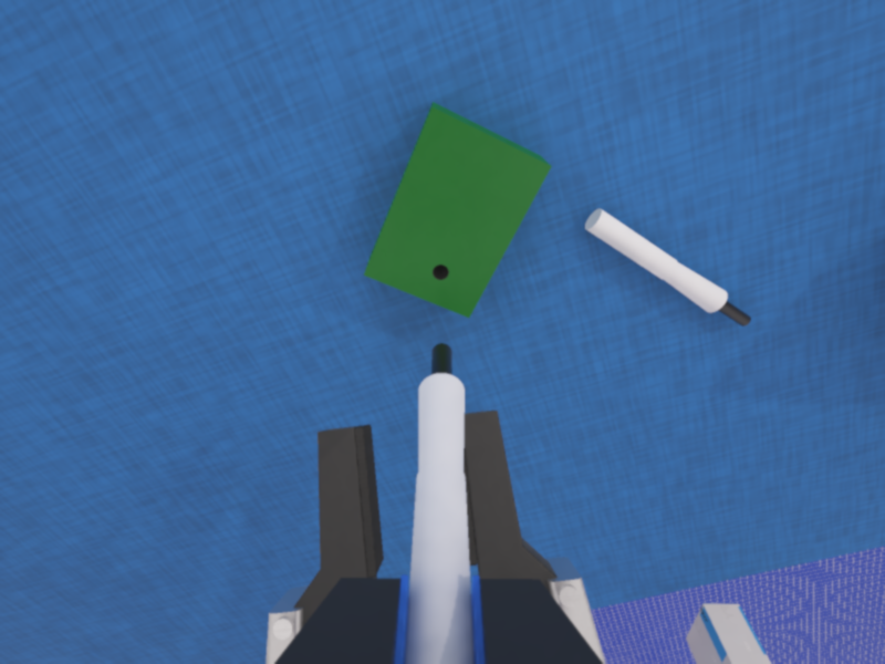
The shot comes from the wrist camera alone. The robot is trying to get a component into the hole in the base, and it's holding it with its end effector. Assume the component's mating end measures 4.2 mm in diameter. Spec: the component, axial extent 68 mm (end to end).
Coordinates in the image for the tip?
x=441, y=351
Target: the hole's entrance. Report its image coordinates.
x=440, y=272
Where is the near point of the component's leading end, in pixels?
x=441, y=342
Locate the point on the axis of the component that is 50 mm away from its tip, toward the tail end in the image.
x=440, y=560
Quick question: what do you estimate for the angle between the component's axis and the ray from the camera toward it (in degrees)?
32°
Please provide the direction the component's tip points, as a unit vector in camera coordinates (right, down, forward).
[0.00, -0.50, 0.87]
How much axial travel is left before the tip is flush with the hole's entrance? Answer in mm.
47.4 mm
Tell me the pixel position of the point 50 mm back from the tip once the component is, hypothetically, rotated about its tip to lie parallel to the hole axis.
x=444, y=557
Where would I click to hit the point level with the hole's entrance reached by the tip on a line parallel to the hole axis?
x=441, y=268
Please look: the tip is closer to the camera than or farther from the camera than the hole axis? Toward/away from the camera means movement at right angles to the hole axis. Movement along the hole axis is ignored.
Closer
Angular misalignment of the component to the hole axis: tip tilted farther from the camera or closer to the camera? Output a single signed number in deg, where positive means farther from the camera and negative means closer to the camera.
-1
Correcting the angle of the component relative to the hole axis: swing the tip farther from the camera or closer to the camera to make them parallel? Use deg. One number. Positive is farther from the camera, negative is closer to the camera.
+1
